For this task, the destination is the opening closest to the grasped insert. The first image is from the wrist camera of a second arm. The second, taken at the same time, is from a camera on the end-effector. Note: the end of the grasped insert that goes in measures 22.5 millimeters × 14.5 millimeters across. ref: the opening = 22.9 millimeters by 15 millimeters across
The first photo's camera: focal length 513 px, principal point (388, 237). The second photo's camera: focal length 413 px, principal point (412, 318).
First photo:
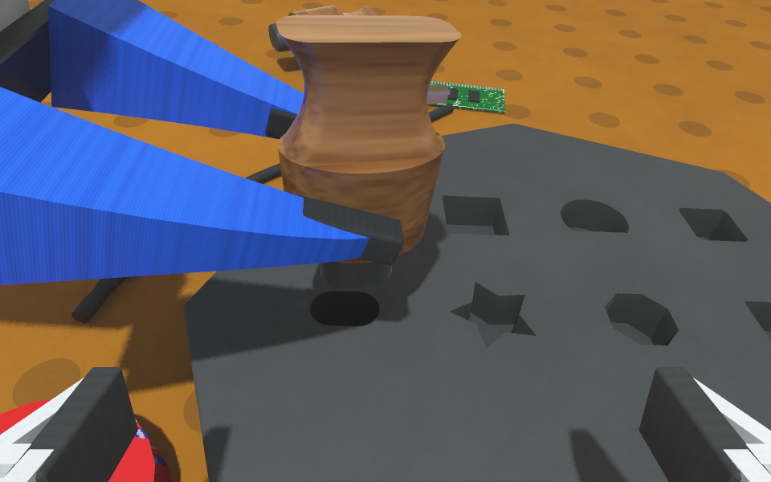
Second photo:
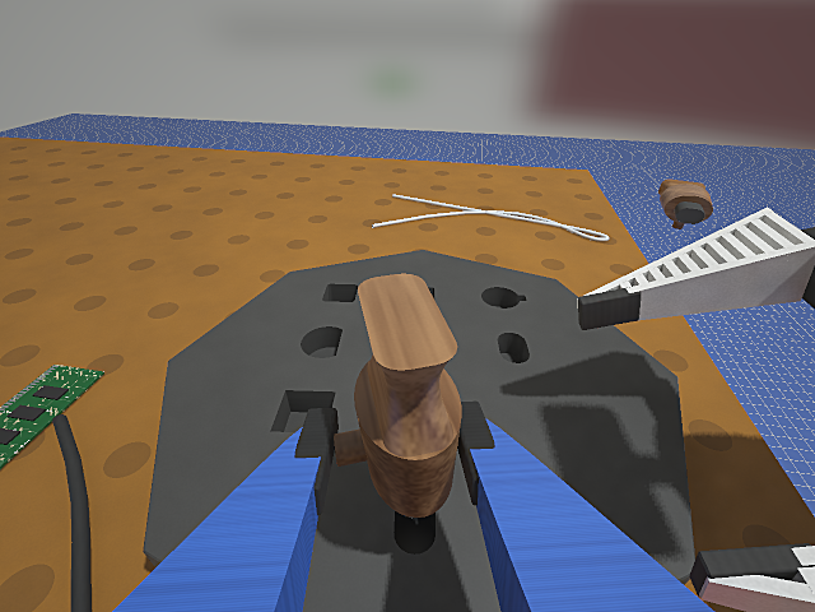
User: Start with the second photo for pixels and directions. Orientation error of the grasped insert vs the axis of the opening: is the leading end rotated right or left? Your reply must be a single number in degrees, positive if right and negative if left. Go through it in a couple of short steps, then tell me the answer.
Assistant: Leading end at (411, 488)
50 mm back along its center line: (405, 384)
If it were straight, that would be at (413, 388)
The difference has a component of 7.9 px left
At about 3.59 px/mm, that's 7.9 / 3.59 = 2.2 mm
Its top leans asin(2.2 / 50) = 3° that way, so its leading end points right
Answer: 3
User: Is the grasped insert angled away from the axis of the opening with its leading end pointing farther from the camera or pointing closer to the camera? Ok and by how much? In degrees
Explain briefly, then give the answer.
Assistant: If it were straight, the grasped insert would be seen about 31° from end-on
It's seen about 33° from end-on
Its top leans 33 - 31 = 2° farther from the camera, so its leading end points closer to the camera
Answer: Closer, 2°
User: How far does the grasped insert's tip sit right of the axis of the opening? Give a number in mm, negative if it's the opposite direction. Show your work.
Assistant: Leading end at (411, 488), opening at (415, 521)
Gap along the axis ≈ 15.3 mm
Pushed straight in, it lands at (410, 511)
Its miss has a component of 4.8 px left
Scale that way ≈ 2.72 px/mm
Offset = 4.8 / 2.72 = 1.8 mm
Answer: -1.8
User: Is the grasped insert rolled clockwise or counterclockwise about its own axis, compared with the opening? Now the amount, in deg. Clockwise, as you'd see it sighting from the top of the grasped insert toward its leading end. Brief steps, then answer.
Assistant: Across its leading end, its midline runs from (391, 493) to (430, 484)
Matched to the opening, that would run from (391, 488) to (430, 488)
So it's rolled about 15° counterclockwise
Answer: Counterclockwise, 15°
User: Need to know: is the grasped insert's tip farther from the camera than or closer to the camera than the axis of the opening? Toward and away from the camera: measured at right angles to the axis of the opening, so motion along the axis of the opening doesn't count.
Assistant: Farther
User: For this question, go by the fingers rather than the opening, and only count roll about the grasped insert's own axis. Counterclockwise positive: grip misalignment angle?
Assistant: +10°
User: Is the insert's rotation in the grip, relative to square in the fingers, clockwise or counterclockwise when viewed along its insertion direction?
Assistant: Counterclockwise
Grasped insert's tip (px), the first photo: (356, 271)
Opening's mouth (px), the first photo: (344, 308)
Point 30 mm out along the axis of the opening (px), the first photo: (344, 239)
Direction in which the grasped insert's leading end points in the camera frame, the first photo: [-0.08, 0.78, 0.62]
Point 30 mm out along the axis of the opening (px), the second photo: (416, 473)
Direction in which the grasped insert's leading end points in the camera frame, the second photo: [0.03, 0.82, 0.57]
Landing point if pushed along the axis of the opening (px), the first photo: (355, 304)
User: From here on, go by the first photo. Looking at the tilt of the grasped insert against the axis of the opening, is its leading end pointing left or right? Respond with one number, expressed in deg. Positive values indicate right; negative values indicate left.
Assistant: -2
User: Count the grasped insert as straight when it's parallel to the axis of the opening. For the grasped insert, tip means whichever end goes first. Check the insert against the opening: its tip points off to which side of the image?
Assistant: Left
